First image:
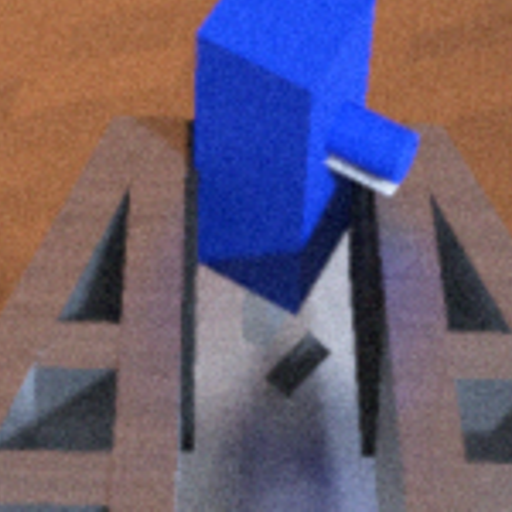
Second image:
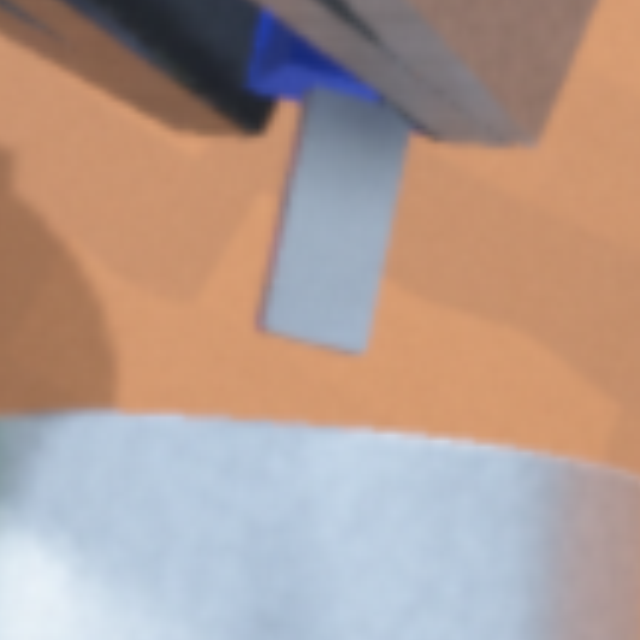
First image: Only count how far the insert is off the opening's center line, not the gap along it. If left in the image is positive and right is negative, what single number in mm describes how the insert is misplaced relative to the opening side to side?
+1.5 mm

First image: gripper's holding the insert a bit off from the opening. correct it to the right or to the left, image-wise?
to the right

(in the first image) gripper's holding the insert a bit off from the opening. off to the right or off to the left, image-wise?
to the left

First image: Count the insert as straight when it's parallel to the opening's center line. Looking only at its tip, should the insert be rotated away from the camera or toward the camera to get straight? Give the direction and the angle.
Away from the camera, 5°

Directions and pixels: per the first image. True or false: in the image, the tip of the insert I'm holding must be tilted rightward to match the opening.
True

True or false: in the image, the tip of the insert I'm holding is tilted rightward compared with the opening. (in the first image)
False

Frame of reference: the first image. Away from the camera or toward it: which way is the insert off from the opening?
away

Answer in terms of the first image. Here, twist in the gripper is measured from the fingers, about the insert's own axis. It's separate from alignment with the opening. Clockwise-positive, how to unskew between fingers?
-29°

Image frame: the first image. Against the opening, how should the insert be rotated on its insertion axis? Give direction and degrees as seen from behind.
Clockwise 16°

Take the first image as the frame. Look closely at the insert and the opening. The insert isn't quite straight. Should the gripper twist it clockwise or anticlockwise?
clockwise

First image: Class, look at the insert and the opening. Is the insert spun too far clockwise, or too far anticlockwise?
anticlockwise
